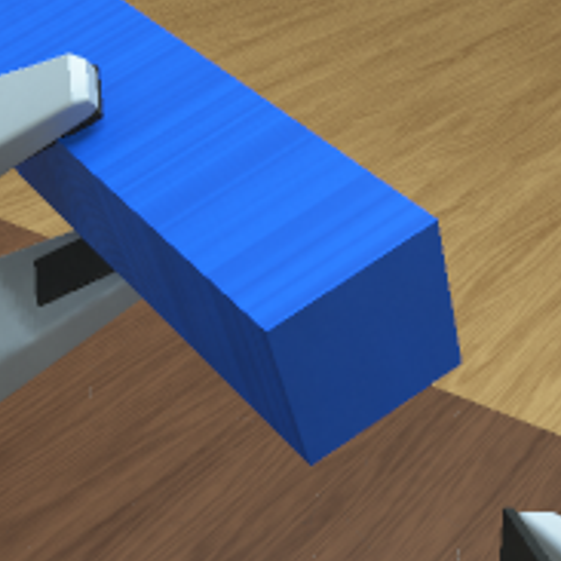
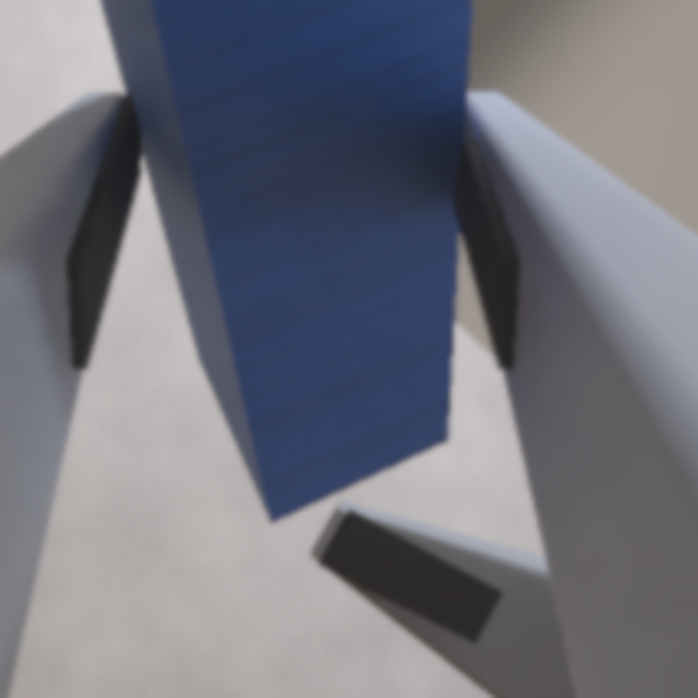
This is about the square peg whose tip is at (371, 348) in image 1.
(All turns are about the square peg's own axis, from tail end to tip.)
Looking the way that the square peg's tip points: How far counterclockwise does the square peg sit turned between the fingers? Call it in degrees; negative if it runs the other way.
24
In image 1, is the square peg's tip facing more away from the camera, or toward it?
toward
